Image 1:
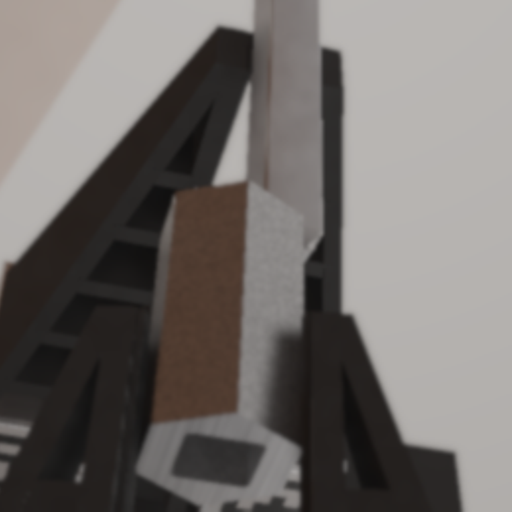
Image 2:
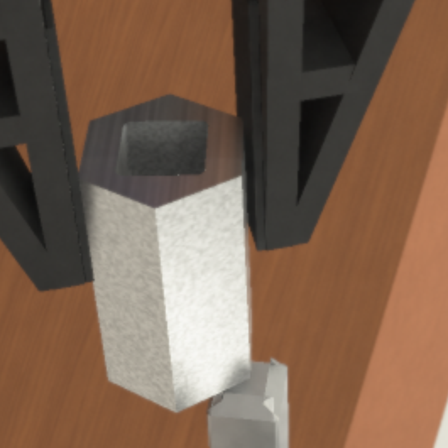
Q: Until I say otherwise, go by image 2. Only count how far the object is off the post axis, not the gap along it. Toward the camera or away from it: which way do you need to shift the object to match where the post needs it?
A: Toward

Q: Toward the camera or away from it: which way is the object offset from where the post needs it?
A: Away

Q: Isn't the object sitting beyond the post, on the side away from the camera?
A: Yes

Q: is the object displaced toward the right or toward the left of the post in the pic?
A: toward the left

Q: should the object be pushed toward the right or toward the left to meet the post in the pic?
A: toward the right

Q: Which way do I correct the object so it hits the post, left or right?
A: right

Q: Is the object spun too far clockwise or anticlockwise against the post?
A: anticlockwise

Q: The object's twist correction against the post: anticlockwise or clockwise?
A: The twist correction is clockwise.
